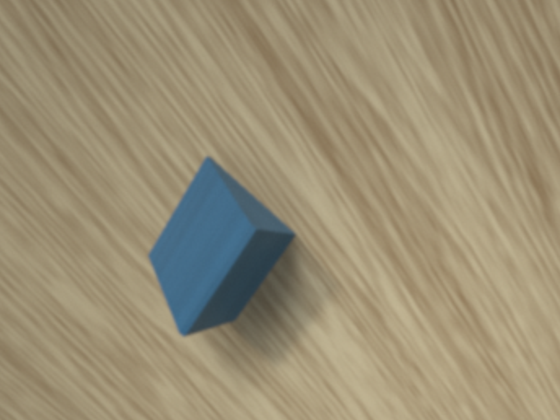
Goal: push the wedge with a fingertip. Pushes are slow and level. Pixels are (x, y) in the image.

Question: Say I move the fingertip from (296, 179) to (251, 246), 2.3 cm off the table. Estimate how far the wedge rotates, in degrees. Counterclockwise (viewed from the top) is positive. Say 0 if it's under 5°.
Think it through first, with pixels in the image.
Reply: In the image, it goes mostly down.
The center of mass is at (219, 254). Projected to the push's height, it's at (202, 255).
The push's line passes right of the center of mass.
Pushing down, right of the center of mass, turns it clockwise.
Answer: -14
